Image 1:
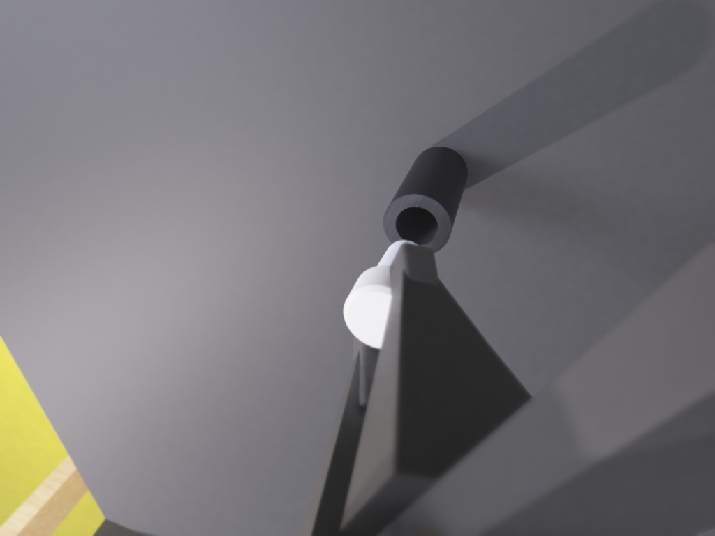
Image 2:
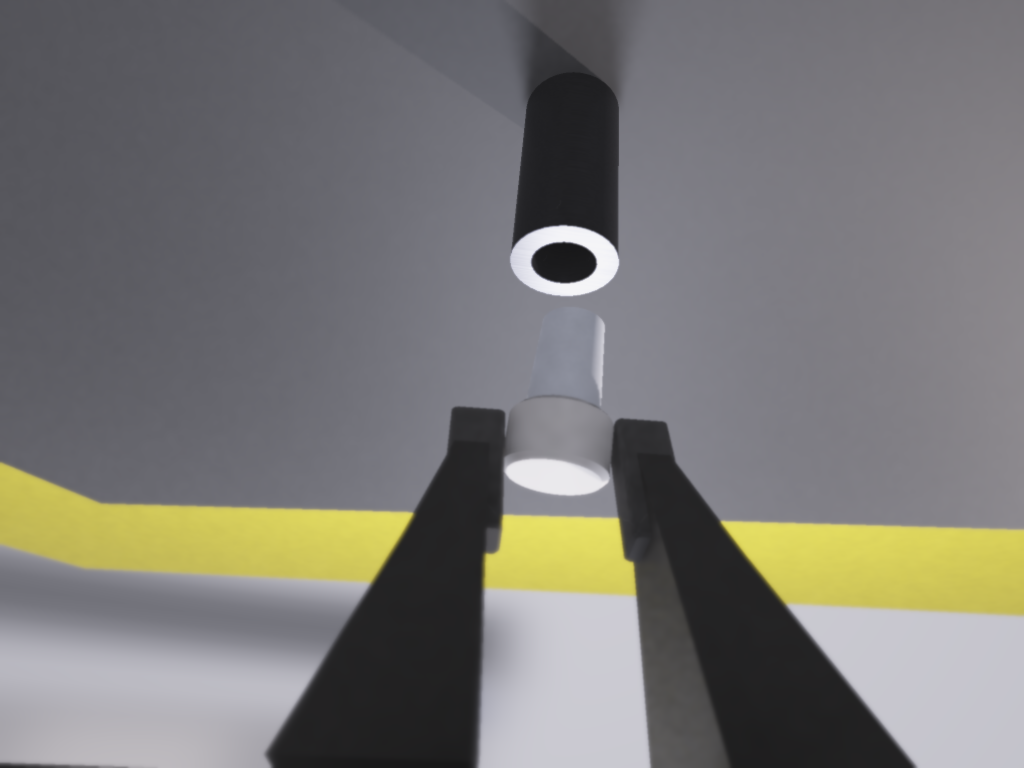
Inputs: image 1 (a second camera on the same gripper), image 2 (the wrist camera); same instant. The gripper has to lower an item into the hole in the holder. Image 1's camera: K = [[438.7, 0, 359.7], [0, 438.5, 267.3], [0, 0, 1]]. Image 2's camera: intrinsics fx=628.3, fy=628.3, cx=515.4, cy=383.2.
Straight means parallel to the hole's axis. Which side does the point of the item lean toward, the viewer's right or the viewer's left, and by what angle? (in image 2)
The viewer's right, 4°

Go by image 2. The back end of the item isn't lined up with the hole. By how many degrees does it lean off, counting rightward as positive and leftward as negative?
-4°

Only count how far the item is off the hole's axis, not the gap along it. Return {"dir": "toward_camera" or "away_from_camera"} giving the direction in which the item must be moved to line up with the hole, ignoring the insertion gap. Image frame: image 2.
{"dir": "away_from_camera"}

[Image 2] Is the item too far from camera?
No

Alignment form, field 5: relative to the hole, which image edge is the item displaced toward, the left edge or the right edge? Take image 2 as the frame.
Right edge

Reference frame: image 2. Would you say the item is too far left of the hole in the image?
No

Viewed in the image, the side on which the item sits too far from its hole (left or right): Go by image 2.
Right
